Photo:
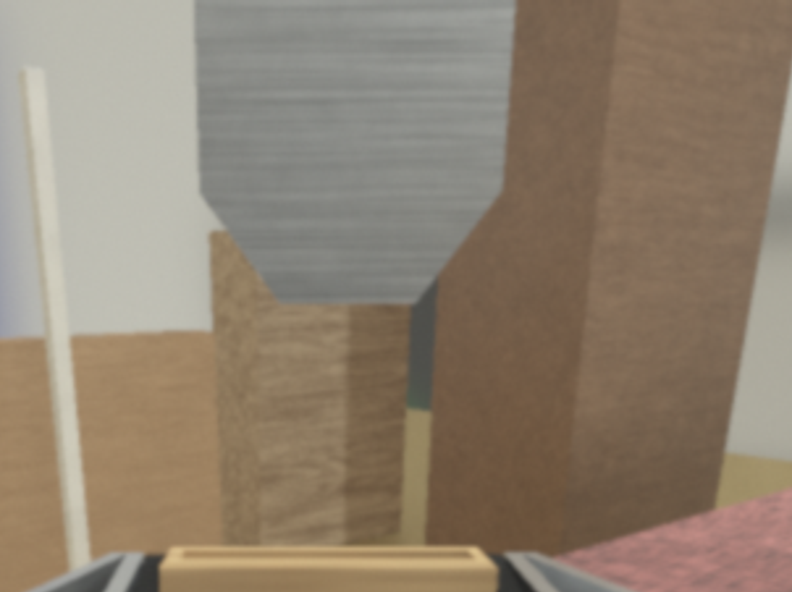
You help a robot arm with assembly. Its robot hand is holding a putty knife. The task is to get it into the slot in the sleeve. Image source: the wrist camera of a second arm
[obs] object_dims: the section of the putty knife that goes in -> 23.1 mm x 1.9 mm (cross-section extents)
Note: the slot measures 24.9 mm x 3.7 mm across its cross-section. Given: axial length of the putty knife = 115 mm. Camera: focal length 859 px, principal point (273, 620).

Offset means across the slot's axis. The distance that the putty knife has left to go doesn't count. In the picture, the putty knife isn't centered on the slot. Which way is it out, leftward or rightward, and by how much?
Rightward, 1.3 mm
